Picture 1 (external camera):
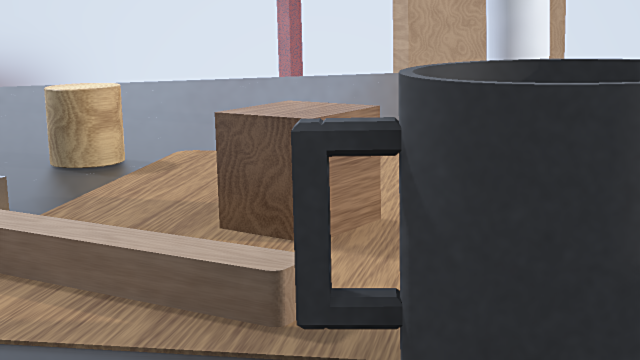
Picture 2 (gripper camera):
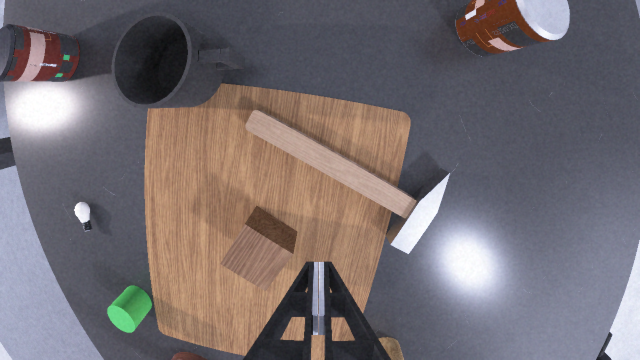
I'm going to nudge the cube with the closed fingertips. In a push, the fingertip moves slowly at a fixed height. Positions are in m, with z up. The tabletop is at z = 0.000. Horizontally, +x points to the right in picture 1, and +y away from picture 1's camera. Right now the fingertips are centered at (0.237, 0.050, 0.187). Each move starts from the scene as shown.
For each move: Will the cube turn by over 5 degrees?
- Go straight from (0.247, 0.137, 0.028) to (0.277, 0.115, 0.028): Yes
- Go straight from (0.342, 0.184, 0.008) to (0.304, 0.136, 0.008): Yes
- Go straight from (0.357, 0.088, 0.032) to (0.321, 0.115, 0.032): Yes
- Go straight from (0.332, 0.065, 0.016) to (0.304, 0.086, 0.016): Yes
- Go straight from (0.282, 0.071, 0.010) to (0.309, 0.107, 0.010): Yes
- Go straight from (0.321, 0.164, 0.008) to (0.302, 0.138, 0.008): Yes
